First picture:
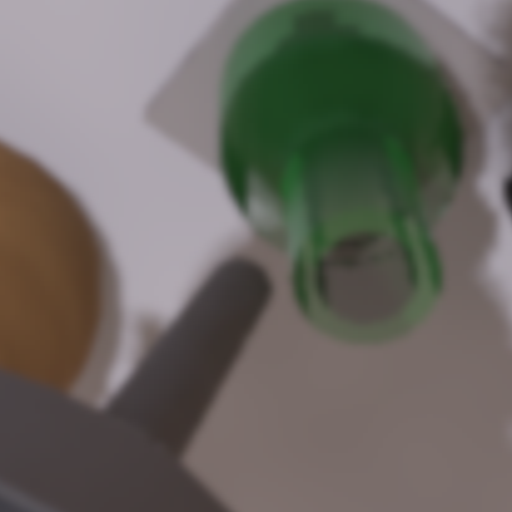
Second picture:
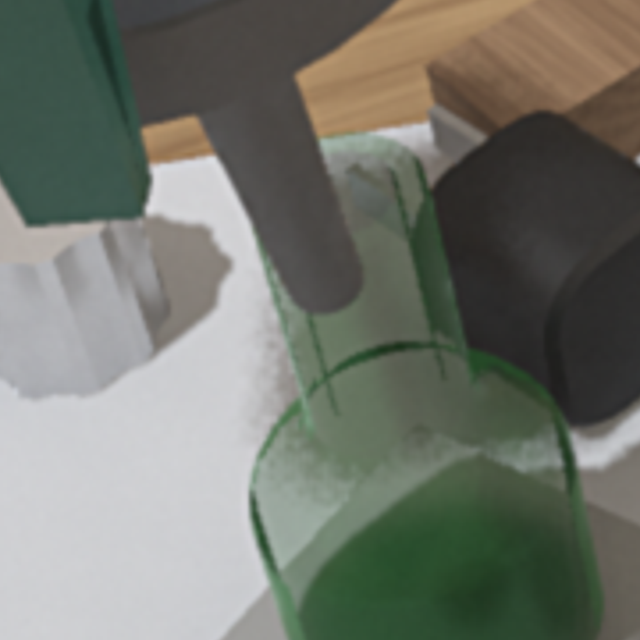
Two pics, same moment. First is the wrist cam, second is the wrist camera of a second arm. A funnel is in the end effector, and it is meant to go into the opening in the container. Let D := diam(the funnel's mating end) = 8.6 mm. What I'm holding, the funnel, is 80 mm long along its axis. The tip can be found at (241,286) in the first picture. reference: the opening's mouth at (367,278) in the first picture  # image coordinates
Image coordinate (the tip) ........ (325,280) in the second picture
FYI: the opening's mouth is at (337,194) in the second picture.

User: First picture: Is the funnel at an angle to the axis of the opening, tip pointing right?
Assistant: yes
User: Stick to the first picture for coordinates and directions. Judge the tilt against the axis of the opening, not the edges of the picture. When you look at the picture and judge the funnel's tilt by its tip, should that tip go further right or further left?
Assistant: The tip should go further left.
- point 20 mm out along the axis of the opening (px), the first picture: (383,365)
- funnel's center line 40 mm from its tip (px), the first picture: (114,474)
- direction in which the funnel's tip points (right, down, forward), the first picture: [0.37, -0.55, 0.75]
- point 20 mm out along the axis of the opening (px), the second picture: (294,33)
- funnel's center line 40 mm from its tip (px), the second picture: (221,38)
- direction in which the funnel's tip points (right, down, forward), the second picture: [0.01, 0.53, 0.85]
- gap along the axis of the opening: 2.9 mm
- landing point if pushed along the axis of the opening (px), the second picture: (331,302)
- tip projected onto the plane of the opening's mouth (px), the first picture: (241,275)
